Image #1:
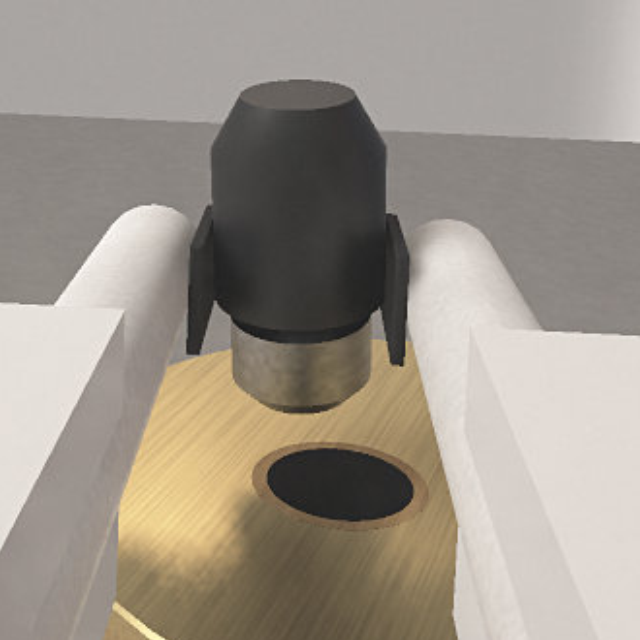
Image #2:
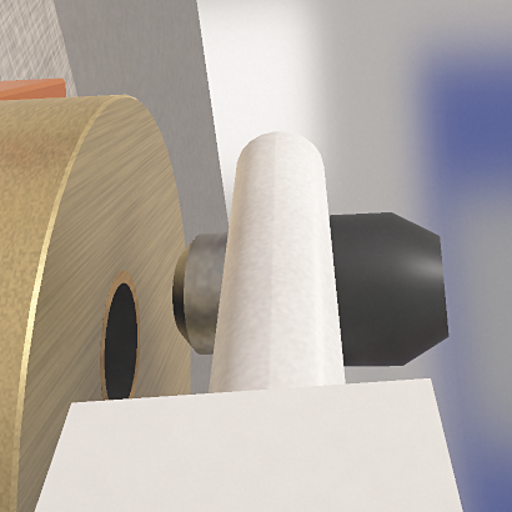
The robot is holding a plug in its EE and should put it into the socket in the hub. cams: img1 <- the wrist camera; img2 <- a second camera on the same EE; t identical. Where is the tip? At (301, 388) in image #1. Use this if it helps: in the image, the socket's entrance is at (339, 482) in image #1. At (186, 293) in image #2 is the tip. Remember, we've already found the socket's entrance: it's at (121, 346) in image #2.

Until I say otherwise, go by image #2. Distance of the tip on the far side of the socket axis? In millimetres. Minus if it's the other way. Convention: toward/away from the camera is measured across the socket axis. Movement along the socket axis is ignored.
0

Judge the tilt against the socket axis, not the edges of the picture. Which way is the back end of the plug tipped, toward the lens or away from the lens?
Toward the lens

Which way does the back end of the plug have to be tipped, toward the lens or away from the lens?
Away from the lens

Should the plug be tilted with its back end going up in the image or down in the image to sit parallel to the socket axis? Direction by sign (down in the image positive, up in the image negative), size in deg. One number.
-0.4
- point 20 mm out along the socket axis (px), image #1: (352, 335)
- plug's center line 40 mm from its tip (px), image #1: (297, 100)
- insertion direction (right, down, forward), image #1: [-0.07, 0.99, 0.11]
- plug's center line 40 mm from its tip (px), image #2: (438, 285)
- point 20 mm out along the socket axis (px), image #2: (247, 342)
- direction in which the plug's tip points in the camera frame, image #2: [-0.98, 0.09, 0.19]
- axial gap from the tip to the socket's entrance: 10 mm
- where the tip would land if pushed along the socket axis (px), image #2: (123, 295)
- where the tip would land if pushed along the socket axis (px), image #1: (296, 460)

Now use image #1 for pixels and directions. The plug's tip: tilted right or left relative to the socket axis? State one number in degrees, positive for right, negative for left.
+4.6

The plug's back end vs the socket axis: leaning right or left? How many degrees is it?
left, 4.6 degrees
